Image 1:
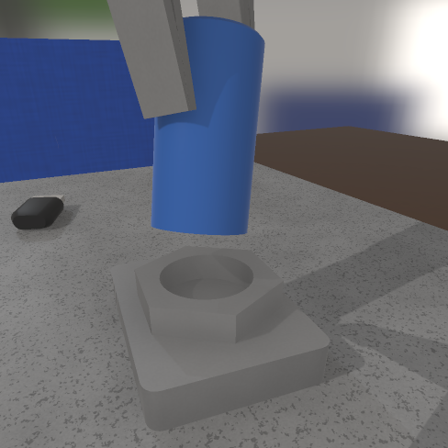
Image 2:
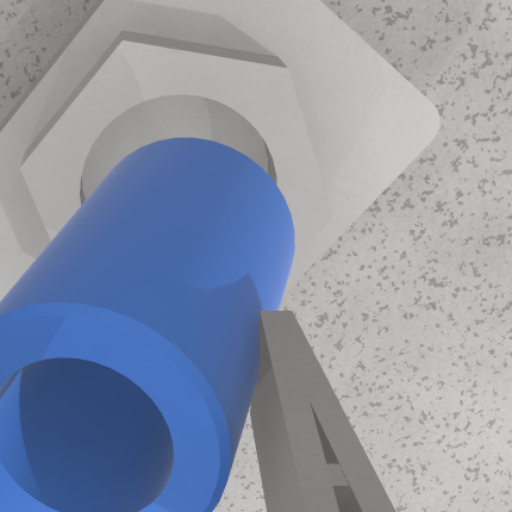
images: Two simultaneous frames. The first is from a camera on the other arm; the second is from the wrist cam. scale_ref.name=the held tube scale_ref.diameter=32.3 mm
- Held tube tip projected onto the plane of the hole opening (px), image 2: [183, 203]
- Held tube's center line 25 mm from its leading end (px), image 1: [204, 150]
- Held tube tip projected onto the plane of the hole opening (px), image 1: [200, 274]

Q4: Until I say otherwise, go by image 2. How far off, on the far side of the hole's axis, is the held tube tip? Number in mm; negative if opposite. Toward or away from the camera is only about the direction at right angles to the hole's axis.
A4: 2.0
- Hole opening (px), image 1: [206, 274]
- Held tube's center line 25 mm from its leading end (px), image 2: [151, 309]
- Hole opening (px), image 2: [178, 193]
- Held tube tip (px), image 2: [190, 238]

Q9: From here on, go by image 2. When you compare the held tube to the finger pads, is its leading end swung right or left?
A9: Right
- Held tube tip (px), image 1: [199, 228]
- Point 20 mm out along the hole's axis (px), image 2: [186, 231]

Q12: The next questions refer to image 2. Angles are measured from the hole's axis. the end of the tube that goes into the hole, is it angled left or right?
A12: right

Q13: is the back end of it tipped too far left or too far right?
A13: left

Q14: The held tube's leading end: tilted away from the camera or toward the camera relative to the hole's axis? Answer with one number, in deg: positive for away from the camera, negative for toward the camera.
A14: -0.2
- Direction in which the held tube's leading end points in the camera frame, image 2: [0.27, -0.44, 0.85]

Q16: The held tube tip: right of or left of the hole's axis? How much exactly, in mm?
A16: Right, 0.5 mm

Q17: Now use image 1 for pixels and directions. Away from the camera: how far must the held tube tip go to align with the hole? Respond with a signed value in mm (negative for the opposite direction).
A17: -0.3

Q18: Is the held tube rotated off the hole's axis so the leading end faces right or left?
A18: Left

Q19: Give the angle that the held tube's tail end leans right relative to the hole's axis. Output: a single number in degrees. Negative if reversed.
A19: 5.3
